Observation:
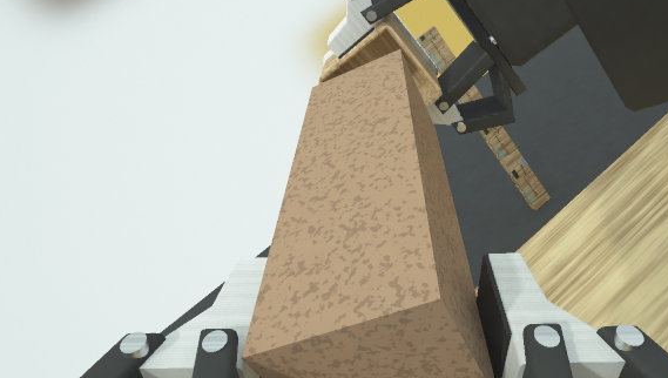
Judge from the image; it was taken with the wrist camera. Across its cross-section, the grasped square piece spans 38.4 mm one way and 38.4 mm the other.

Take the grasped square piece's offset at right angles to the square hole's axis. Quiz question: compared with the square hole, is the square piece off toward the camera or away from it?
Toward it
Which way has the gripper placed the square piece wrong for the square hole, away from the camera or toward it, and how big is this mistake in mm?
Toward the camera, 1.6 mm.
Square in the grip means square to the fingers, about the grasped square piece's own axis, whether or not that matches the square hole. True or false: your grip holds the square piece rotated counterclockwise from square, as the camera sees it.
True
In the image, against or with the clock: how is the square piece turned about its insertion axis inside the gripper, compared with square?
against the clock
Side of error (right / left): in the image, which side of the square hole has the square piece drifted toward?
Left
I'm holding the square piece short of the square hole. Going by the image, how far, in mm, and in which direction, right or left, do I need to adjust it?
1.9 mm, right
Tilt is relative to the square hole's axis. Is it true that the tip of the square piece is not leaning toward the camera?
No
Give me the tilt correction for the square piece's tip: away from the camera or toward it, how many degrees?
Away from the camera, 4°
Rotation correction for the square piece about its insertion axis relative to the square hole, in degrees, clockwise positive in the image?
-15
